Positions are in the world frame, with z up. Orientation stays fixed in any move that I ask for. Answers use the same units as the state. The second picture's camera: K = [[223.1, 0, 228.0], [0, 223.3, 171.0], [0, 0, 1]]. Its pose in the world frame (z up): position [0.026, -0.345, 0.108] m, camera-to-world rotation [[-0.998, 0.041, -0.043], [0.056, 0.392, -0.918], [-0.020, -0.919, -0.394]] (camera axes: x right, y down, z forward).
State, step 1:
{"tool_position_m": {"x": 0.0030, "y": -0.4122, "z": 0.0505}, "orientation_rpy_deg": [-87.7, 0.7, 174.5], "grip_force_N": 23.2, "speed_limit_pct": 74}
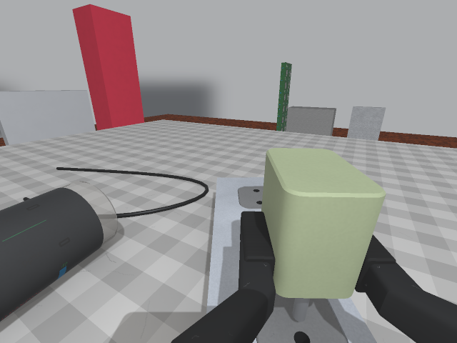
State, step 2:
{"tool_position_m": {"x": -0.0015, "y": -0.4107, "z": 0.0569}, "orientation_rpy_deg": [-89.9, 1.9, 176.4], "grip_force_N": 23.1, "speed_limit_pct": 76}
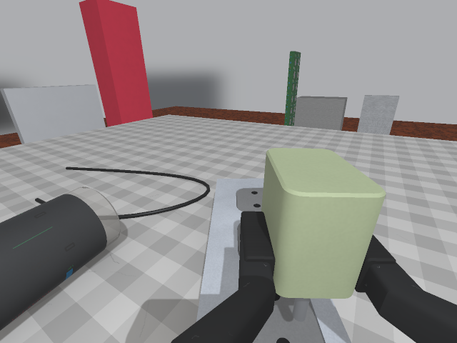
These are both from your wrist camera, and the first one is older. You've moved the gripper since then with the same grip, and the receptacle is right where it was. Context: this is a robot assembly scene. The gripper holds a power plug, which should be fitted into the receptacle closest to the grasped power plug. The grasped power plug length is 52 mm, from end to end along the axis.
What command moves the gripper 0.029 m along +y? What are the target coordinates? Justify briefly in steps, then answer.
Now at {"x": -0.0015, "y": -0.4107, "z": 0.0569}
Move by {"x": 0.0000, "y": 0.0290, "z": 0.0000}
x: -0.0015 + 0.0000 = -0.0015
y: -0.4107 + 0.0290 = -0.3817
z: 0.0569 + 0.0000 = 0.0569
=> {"x": -0.0015, "y": -0.3817, "z": 0.0569}

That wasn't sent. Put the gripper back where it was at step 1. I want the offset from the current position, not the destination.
{"x": 0.0045, "y": -0.0015, "z": -0.0064}
